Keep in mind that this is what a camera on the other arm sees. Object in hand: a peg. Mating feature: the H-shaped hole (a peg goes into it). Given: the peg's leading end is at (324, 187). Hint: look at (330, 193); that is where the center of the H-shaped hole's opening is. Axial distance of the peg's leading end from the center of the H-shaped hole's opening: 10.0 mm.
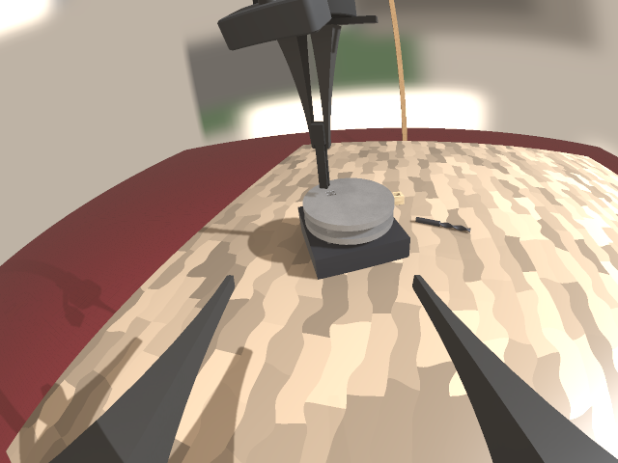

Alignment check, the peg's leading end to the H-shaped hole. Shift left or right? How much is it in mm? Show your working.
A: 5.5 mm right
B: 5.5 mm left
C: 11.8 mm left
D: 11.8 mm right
Leading end at (324, 187), H-shaped hole at (330, 193)
Gap along the axis ≈ 10.0 mm
Pushed straight in, it lands at (325, 195)
Its miss has a component of 5.3 px left
Scale that way ≈ 0.96 px/mm
Offset = 5.3 / 0.96 = 5.5 mm
Answer: A

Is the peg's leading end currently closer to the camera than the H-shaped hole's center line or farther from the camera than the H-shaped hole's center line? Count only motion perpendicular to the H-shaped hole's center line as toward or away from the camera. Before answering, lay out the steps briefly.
Leading end at (324, 187), H-shaped hole at (330, 193)
Gap along the axis ≈ 10.0 mm
Pushed straight in, it lands at (325, 195)
Its miss has a component of 1.7 px closer to the camera
Scale that way ≈ 0.47 px/mm
Offset = 1.7 / 0.47 = 3.6 mm
Answer: Closer

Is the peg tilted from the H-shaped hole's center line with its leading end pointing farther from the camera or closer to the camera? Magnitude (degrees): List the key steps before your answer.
If it were straight, the peg would be seen about 62° from end-on
It's seen about 63° from end-on
Its tail end leans 63 - 62 = 1° farther from the camera, so its leading end points closer to the camera
Answer: Closer, 1 degree

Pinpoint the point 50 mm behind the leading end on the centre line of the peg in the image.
(320, 140)

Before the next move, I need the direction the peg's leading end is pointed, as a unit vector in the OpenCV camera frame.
[0.11, 0.80, 0.59]

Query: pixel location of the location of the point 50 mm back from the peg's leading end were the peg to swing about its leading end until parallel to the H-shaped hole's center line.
(320, 140)

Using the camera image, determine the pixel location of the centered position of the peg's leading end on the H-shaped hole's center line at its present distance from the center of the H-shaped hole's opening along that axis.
(330, 184)
